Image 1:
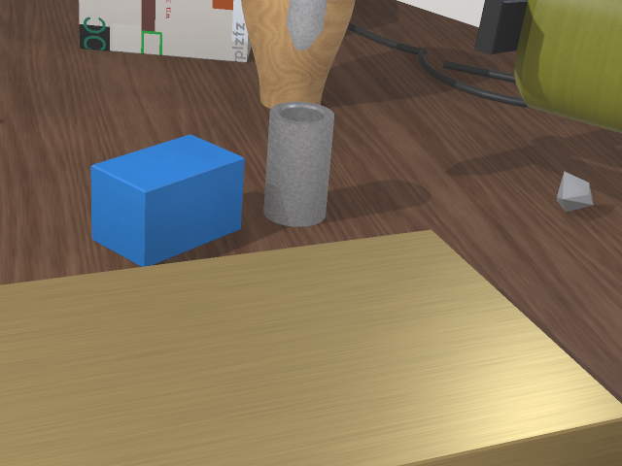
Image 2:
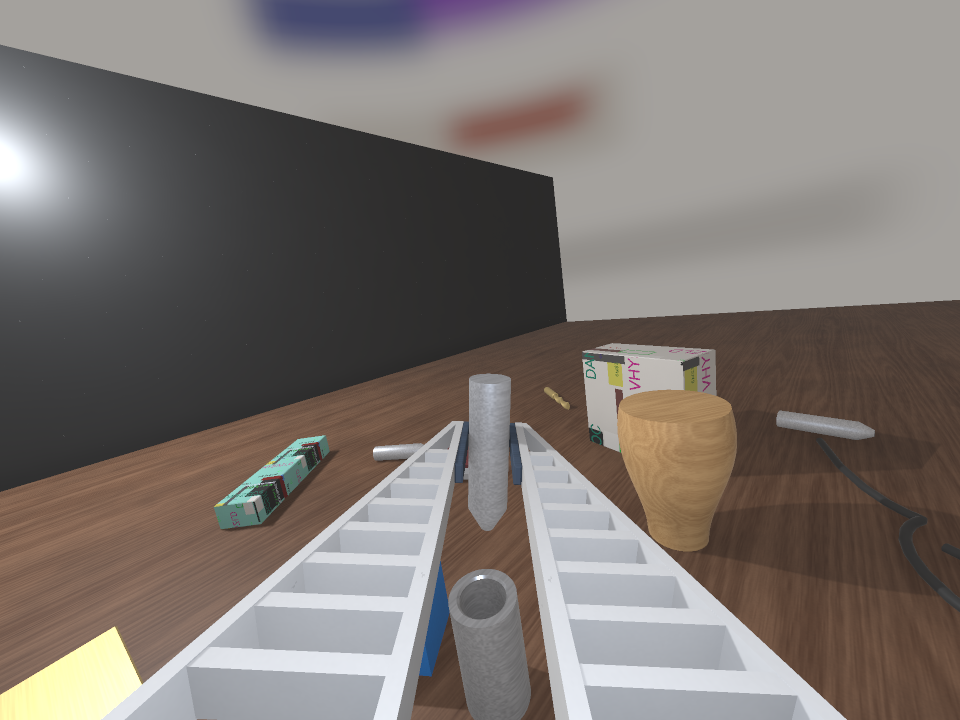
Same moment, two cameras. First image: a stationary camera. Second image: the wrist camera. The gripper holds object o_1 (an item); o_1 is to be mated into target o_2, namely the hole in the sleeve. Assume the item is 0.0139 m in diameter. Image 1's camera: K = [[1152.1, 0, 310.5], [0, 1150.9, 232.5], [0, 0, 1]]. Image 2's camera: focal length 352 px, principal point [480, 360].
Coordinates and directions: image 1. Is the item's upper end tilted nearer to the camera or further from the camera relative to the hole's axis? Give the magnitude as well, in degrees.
7° further
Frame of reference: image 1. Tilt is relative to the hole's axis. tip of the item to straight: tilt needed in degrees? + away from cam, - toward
+7°
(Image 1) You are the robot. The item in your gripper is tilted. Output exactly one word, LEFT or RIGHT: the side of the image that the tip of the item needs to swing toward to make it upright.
RIGHT
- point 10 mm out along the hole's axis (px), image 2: [478, 571]
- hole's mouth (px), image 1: [302, 113]
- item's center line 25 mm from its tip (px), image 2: [488, 462]
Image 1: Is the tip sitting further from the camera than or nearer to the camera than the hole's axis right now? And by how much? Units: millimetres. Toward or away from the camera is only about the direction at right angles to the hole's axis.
7.2 mm further
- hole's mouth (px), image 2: [482, 595]
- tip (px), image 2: [487, 526]
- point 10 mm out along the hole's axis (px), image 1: [304, 88]
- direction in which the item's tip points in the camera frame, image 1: [-0.16, 0.93, 0.32]
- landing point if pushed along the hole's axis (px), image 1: [296, 105]
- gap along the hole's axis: 22.8 mm
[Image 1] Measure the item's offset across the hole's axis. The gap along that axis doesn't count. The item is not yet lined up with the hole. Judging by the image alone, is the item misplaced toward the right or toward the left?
Toward the left
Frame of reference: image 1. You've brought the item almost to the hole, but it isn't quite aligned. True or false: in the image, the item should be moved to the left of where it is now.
False
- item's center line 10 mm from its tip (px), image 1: [305, 22]
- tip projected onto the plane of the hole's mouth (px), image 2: [495, 580]
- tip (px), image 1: [300, 49]
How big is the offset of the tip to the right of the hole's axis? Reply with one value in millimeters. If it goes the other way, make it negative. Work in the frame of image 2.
5.6
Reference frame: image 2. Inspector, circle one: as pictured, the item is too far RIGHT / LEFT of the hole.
Right
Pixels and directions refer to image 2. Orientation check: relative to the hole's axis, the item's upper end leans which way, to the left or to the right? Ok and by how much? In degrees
9° right
